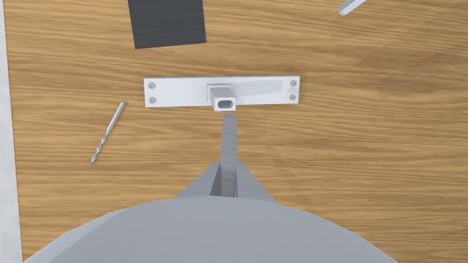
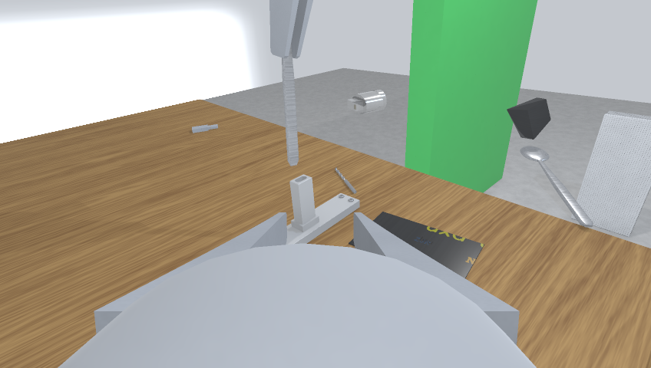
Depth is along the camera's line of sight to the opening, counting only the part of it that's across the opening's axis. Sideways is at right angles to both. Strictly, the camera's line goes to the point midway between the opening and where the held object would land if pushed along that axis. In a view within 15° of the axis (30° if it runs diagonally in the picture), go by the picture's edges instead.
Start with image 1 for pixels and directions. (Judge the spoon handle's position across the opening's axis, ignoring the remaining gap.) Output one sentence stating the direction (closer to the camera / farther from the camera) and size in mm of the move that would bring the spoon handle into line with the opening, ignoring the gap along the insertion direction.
Move it 5.0 mm closer to the camera.
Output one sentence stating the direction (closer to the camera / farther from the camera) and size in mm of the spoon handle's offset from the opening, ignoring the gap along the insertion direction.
The spoon handle is 5.0 mm farther from the camera.
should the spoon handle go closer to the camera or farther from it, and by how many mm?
closer to the camera, 5.0 mm
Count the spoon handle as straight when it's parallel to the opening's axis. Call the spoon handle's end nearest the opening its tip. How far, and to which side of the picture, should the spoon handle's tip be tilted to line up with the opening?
10° to the left
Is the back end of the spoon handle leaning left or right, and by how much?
Left, 10°
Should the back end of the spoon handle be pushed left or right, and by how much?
Right, 10°
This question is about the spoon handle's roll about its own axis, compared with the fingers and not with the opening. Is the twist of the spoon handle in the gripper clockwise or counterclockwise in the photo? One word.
clockwise
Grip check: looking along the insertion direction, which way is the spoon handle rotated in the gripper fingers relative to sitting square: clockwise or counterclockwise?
Clockwise
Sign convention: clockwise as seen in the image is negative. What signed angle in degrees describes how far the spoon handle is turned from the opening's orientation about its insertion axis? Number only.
-12
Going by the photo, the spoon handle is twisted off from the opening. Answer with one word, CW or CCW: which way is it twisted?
CW
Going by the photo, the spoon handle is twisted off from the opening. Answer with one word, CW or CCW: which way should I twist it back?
CCW
